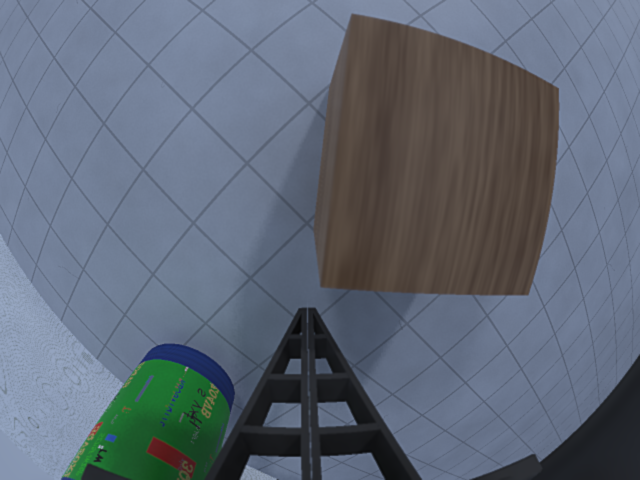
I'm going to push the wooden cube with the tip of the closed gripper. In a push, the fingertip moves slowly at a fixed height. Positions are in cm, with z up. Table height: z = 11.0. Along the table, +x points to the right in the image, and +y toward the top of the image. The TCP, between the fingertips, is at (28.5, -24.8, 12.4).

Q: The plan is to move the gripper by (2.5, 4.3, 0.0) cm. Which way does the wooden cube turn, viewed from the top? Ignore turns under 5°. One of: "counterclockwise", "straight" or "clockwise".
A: straight

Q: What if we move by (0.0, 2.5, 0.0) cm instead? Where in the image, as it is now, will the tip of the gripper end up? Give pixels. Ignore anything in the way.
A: (306, 257)
